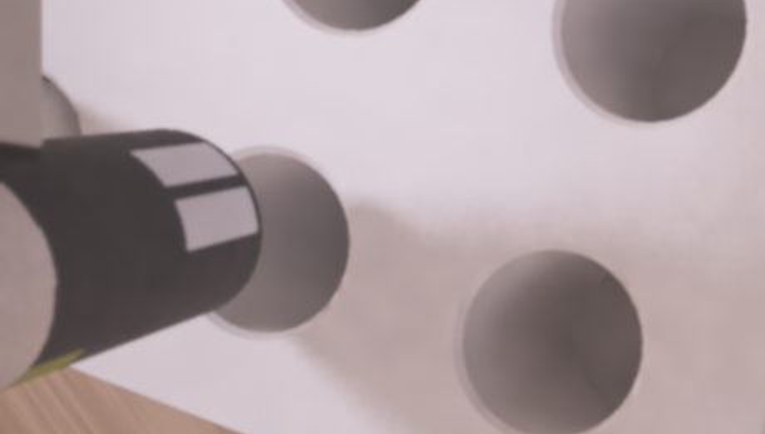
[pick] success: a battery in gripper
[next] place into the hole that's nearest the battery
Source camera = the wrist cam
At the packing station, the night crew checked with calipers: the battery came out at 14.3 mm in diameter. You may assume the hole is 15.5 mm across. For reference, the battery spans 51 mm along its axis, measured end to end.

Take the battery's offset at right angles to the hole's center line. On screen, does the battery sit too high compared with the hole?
Yes

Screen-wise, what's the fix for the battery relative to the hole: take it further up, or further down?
Take it further down on the screen.

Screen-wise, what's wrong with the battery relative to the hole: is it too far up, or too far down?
It's too far up on the screen.

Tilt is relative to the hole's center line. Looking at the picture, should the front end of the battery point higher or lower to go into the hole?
lower

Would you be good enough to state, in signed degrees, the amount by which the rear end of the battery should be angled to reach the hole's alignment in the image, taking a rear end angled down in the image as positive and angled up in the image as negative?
-10.5°

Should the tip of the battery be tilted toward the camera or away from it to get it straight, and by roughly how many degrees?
Toward the camera, 5.5°

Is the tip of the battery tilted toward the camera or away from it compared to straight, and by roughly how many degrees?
Away from the camera, 5.5°

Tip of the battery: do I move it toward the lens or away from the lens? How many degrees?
Toward the lens, 5.5°
